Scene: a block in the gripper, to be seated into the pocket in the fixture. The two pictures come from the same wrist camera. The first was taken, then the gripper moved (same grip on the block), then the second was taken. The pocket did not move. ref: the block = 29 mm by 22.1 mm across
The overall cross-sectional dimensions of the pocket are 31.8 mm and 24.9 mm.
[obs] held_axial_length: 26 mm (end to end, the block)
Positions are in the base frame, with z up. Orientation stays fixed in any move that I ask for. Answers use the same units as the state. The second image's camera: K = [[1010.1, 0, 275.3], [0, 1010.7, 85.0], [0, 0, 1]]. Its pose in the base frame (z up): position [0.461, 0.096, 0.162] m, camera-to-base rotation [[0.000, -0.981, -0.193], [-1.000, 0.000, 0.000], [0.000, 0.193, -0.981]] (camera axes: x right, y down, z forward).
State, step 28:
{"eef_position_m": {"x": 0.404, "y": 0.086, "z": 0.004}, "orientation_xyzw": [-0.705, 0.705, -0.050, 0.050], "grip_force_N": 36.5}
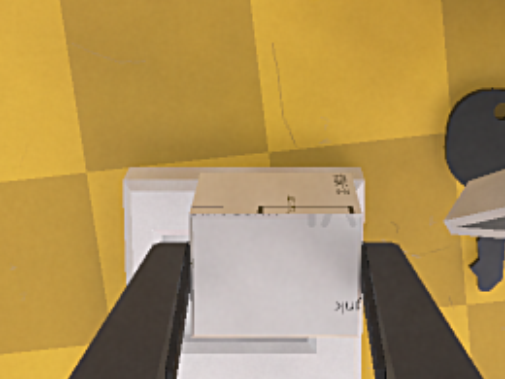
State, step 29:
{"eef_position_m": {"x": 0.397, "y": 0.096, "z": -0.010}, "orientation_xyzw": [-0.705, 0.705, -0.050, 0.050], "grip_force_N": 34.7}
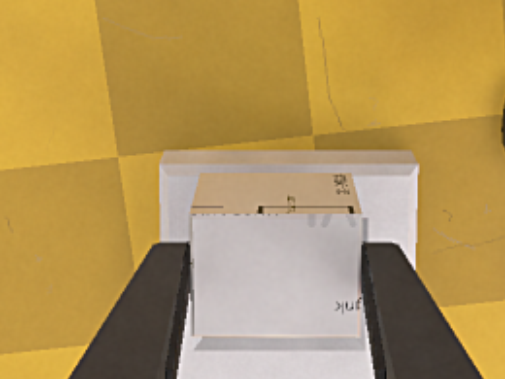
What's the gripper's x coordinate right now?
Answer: 0.397 m
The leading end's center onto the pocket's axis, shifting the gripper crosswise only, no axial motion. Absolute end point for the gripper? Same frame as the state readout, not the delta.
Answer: {"x": 0.383, "y": 0.095, "z": -0.010}
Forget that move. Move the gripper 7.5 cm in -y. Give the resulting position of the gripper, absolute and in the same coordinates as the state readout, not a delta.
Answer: {"x": 0.397, "y": 0.021, "z": -0.010}
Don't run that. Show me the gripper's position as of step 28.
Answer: {"x": 0.404, "y": 0.086, "z": 0.004}
